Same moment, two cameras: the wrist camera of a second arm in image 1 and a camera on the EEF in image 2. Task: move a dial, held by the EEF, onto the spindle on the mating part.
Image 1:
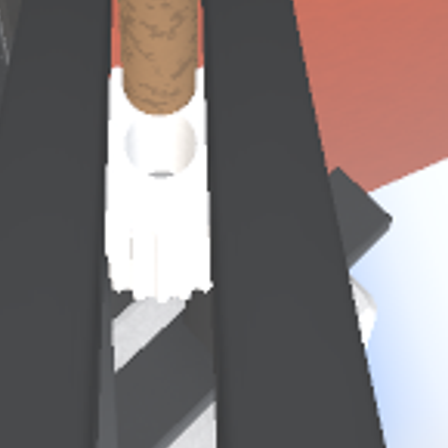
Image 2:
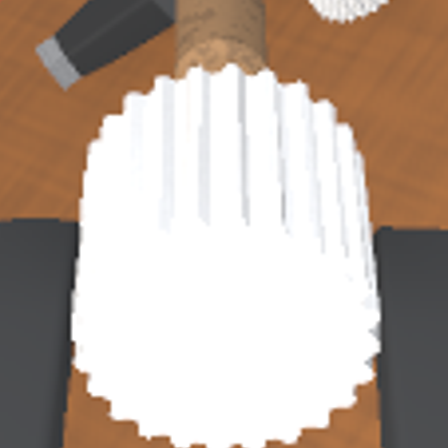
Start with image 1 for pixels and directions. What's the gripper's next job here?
It's lined up and straight, so guide it straight on.
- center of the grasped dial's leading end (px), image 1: (160, 143)
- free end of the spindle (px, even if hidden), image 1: (159, 86)
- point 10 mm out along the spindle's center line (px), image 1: (160, 127)
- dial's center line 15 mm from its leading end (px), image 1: (161, 196)
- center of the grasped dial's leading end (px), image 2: (223, 180)
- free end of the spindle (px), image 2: (221, 85)
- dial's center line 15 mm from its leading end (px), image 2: (225, 297)
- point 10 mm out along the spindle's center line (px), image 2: (222, 150)
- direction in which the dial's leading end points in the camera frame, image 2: [0.01, -0.56, 0.83]
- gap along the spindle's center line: 14 mm
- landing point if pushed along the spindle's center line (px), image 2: (222, 85)
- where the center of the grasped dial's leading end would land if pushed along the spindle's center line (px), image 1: (160, 85)

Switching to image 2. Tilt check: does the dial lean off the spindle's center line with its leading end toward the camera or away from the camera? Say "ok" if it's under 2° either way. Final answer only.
ok
